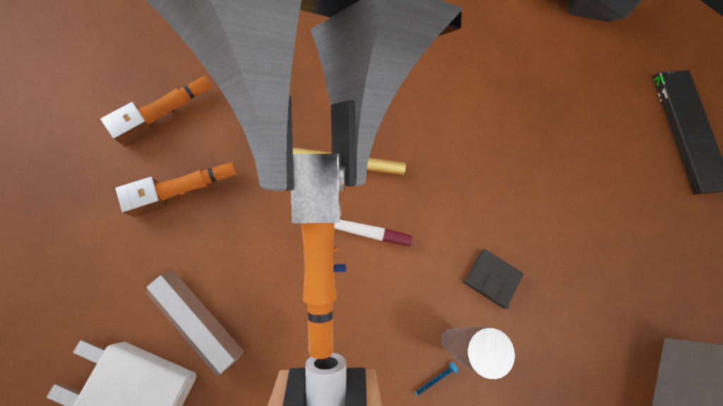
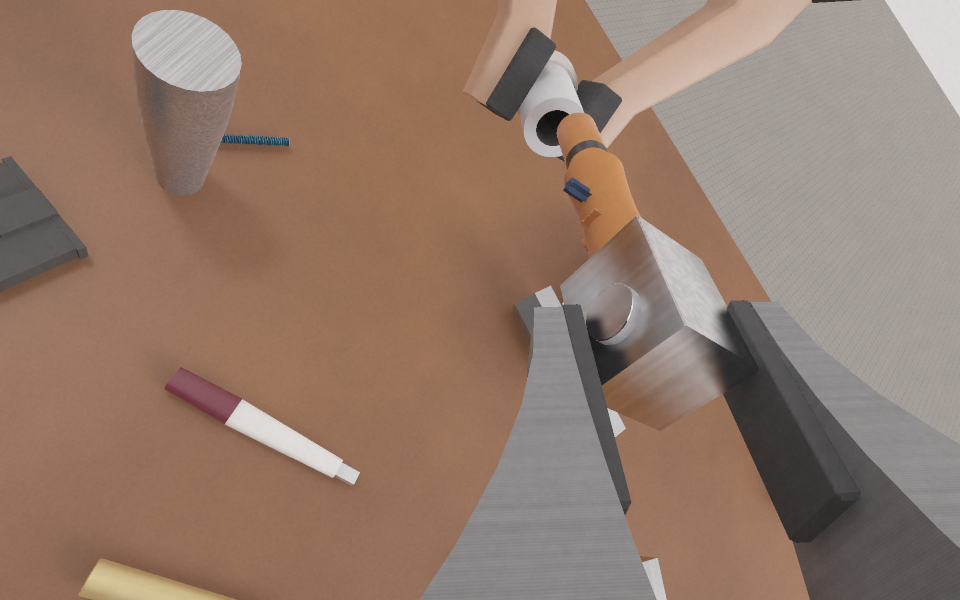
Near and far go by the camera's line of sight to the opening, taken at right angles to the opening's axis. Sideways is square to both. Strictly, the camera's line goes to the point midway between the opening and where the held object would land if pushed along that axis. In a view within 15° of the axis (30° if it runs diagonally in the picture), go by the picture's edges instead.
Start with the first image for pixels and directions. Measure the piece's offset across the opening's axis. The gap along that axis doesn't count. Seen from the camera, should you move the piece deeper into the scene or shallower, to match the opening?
Deeper
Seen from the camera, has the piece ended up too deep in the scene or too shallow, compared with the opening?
Too shallow
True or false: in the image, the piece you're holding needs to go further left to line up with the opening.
False
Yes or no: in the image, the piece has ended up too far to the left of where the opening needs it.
Yes
